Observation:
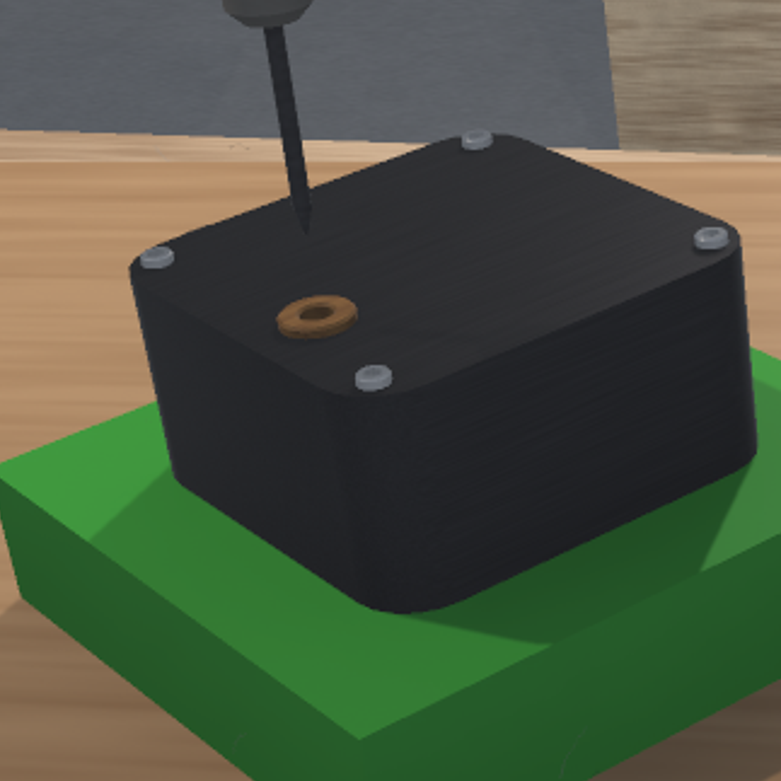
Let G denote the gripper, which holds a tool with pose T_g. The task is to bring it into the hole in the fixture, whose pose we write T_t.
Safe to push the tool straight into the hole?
No. Swing the tool's rear end 3 degrees toward the viewer, pivoting on its tip. Then slide it straight in.
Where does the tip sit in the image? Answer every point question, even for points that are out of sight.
(307, 235)
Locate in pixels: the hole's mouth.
(316, 311)
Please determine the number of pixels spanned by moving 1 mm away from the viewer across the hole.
3.2
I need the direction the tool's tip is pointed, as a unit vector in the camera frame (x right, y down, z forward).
[0.08, 0.86, 0.50]
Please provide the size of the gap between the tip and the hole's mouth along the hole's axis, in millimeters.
10.7 mm
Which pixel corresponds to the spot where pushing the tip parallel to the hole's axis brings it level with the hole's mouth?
(320, 312)
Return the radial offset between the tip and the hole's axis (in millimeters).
0.9 mm
